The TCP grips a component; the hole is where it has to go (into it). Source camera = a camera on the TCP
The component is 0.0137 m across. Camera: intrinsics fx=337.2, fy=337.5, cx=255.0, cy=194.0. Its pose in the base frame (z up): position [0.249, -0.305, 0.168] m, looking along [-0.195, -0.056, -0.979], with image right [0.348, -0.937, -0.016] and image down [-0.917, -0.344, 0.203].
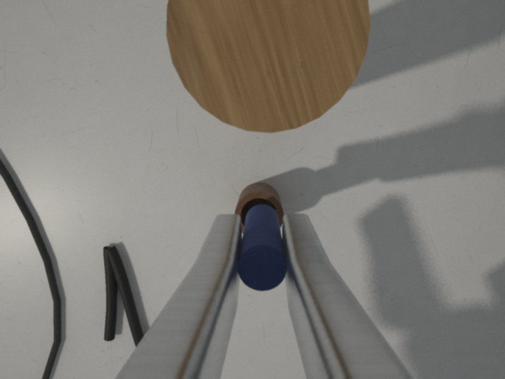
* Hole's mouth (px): (259, 216)
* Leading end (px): (262, 220)
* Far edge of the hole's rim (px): (259, 234)
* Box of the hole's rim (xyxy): [240, 198, 277, 234]
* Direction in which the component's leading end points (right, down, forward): [0.02, -0.20, 0.98]
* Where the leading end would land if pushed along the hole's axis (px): (261, 215)

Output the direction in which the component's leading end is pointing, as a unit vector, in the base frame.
[0.00, 0.00, -1.00]

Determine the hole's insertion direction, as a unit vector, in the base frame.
[0.00, 0.00, -1.00]

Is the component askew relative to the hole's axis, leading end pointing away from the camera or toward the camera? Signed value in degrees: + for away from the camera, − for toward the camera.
0
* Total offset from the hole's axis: 1.3 mm
